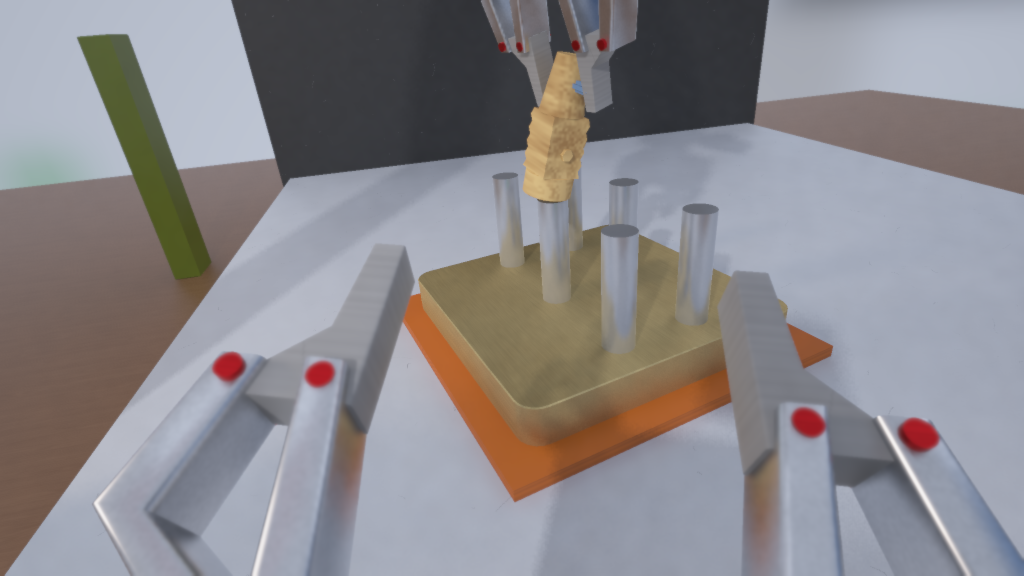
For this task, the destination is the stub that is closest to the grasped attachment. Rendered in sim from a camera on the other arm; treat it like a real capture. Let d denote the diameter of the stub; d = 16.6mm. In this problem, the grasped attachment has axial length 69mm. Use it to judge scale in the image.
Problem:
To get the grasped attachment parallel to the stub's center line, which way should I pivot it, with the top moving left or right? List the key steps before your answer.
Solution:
Leading end at (546, 192)
50 mm back along its center line: (564, 96)
If it were straight, that would be at (541, 95)
The difference has a component of 22.9 px right
At about 2.03 px/mm, that's 22.9 / 2.03 = 11.3 mm
Its top leans asin(11.3 / 50) = 13° that way, so its leading end points left
So: Left

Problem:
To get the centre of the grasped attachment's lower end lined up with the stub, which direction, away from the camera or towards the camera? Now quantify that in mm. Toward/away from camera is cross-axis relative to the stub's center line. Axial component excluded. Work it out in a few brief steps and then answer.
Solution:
Leading end at (546, 192), stub at (552, 198)
Gap along the axis ≈ 3.0 mm
Pushed straight on, it lands at (546, 198)
Its miss has a component of 0.5 px away from the camera
Scale that way ≈ 0.57 px/mm
Offset = 0.5 / 0.57 = 0.9 mm
So: Towards, 0.9 mm
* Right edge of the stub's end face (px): (567, 197)
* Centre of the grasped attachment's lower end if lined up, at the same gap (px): (552, 193)
